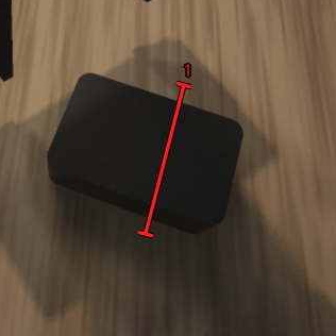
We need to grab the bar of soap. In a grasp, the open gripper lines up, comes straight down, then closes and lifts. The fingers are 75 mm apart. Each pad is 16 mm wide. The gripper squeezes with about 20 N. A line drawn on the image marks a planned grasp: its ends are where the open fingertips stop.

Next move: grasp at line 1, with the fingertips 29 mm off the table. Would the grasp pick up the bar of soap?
No
